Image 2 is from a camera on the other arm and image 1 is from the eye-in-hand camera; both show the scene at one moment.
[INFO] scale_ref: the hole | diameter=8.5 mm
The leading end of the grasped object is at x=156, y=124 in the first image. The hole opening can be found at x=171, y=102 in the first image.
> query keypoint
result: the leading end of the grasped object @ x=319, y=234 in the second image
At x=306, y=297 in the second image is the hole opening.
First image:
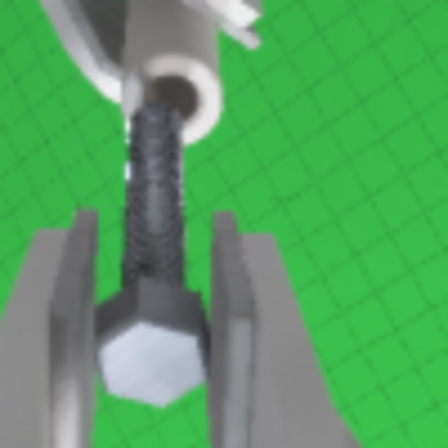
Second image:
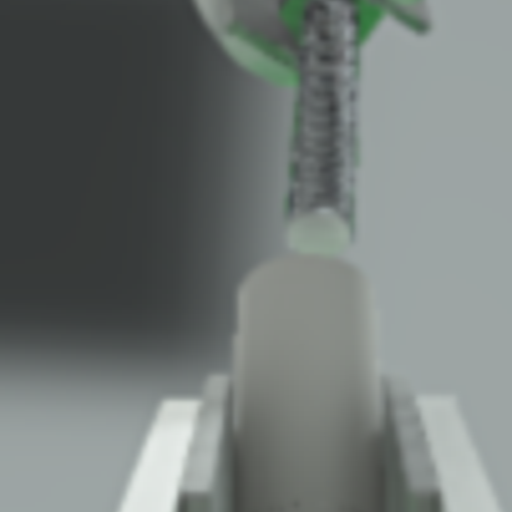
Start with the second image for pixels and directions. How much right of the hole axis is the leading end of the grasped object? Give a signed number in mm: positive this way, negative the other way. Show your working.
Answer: Leading end at x=319, y=234, hole at x=306, y=297
Gap along the axis ≈ 8.0 mm
Pushed straight in, it lands at x=320, y=287
Its miss has a component of 13.5 px right
Scale that way ≈ 9.11 px/mm
Offset = 13.5 / 9.11 = 1.5 mm
Answer: 1.5

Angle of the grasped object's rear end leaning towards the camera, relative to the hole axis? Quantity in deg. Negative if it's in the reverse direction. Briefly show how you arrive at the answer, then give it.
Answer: Leading end at x=319, y=234
30 mm back along its center line: x=328, y=76
If it were straight, that would be at x=316, y=65
The difference has a component of 10.3 px away from the camera
At about 5.93 px/mm, that's 10.3 / 5.93 = 1.7 mm
Its rear end leans asin(1.7 / 30) = 3° that way, so its leading end points towards the camera
Answer: -3

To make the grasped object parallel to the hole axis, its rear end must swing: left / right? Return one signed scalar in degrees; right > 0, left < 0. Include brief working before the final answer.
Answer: Leading end at x=319, y=234
30 mm back along its center line: x=328, y=76
If it were straight, that would be at x=316, y=65
The difference has a component of 11.6 px right
At about 7.84 px/mm, that's 11.6 / 7.84 = 1.5 mm
Its rear end leans asin(1.5 / 30) = 3° that way, so its leading end points left
Answer: -3

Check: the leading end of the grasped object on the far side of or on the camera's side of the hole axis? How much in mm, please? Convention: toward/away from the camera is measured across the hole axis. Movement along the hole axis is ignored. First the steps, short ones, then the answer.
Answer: The second image: leading end at x=319, y=234, hole at x=306, y=297
The first image: leading end at x=156, y=124, hole at x=171, y=102
Let g be the gap along the axis, d the offset away from the second image's camera, and s the offset to the right in the second image
s ≈ 1.5 mm
In the second image it looks 7.1 mm out along the axis: 0.76 g - 0.65 d = 7.1
In the first image it looks 3.2 mm out along the axis: 0.43 g + 0.69 d + 0.58 s = 3.2
Solving: g = 8.0 mm, d = -1.6 mm
Answer: camera's side, 1.6 mm
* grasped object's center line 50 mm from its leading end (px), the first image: x=151, y=358
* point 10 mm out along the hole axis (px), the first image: x=171, y=132
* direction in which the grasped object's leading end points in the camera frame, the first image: [0.01, -0.62, 0.78]
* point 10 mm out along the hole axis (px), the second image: x=306, y=232
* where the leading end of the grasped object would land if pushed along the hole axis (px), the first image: x=156, y=100
